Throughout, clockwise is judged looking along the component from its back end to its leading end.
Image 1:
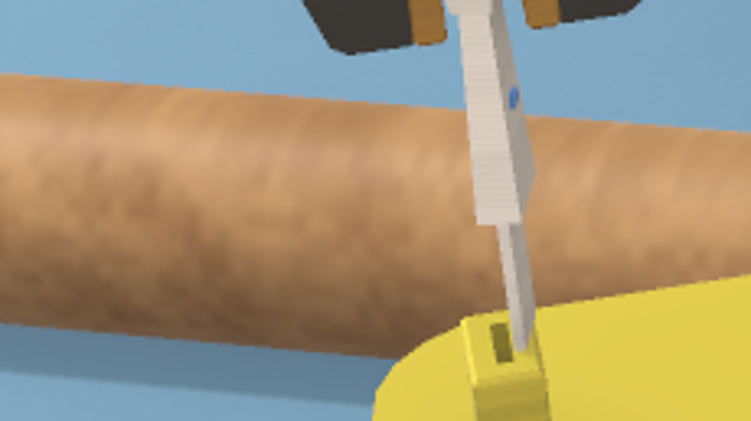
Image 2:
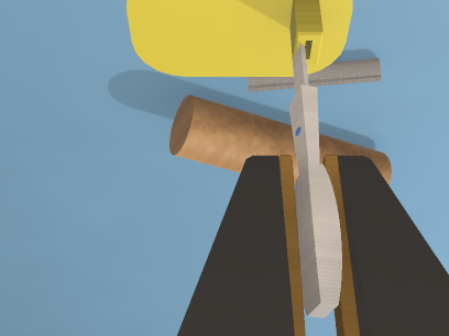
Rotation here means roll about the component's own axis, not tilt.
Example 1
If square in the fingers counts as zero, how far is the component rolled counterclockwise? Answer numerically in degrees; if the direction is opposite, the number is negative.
-14.5
